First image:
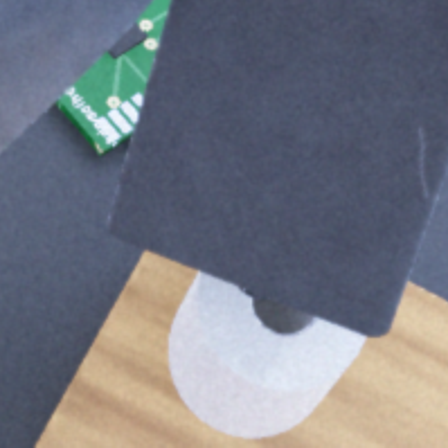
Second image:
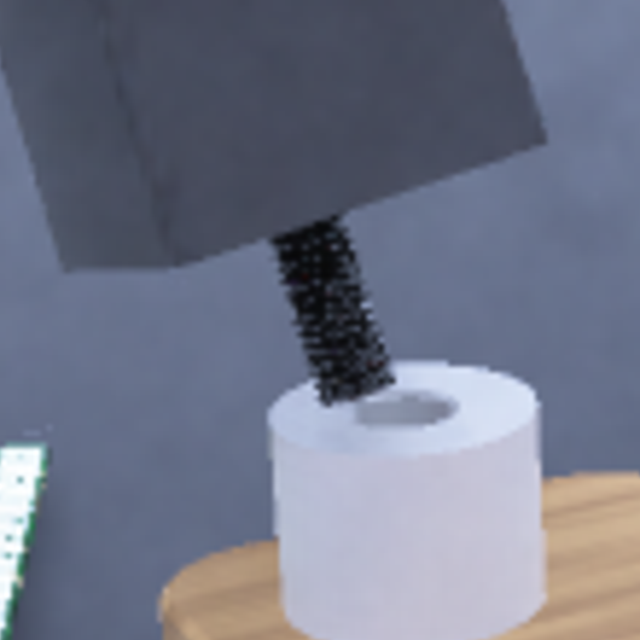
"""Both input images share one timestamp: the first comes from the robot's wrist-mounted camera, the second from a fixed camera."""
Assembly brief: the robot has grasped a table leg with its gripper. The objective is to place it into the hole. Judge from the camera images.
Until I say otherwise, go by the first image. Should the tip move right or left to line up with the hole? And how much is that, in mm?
3 mm right
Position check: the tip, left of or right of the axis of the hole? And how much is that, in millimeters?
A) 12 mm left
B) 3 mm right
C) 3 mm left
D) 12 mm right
C
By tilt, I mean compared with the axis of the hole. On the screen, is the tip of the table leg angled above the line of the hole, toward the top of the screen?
No
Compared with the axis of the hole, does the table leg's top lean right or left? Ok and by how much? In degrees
3° left
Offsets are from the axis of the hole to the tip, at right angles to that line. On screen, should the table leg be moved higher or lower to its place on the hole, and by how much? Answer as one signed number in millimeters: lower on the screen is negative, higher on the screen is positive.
-1 mm
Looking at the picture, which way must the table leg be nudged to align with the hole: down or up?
Down
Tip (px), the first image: (260, 279)
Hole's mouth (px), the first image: (286, 298)
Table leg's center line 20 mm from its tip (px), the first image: (305, 141)
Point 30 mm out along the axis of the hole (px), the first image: (371, 169)
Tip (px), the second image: (358, 393)
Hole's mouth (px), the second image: (403, 408)
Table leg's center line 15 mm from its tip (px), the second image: (294, 191)
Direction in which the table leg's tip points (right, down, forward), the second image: [0.28, 0.94, 0.20]
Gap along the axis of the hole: 2 mm
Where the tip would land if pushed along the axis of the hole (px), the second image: (360, 419)
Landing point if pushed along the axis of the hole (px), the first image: (255, 286)
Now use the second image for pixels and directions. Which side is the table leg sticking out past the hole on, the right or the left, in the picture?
left
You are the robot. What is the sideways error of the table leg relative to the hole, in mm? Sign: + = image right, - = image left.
-3 mm
